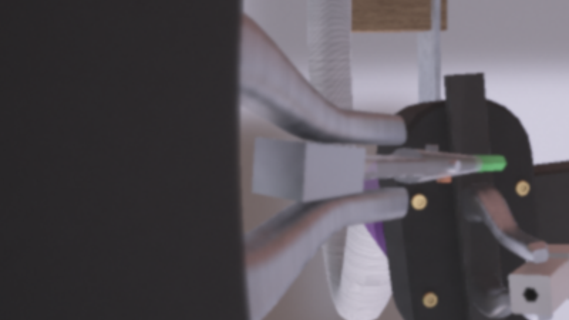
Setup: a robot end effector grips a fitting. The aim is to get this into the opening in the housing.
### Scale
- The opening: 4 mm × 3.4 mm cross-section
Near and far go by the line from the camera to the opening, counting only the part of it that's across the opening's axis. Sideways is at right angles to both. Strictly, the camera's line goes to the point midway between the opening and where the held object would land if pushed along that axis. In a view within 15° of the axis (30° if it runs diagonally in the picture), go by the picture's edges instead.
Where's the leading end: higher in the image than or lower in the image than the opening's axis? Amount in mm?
Higher, 31.6 mm
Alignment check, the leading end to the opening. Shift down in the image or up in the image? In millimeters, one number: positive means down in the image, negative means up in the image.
31.6
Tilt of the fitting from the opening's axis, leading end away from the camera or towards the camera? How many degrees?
Away, 6 degrees
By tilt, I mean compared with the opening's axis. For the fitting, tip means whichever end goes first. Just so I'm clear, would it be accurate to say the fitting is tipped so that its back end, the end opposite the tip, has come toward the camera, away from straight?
Yes
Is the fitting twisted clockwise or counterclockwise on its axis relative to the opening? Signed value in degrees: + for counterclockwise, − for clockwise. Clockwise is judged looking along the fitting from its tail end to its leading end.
-7
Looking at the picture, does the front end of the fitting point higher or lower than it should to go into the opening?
lower
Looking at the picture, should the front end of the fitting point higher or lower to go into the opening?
higher
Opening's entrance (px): [530, 295]
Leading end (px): [499, 162]
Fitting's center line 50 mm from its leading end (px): [386, 166]
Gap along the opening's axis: 0.4 mm
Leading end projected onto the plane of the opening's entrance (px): [499, 162]
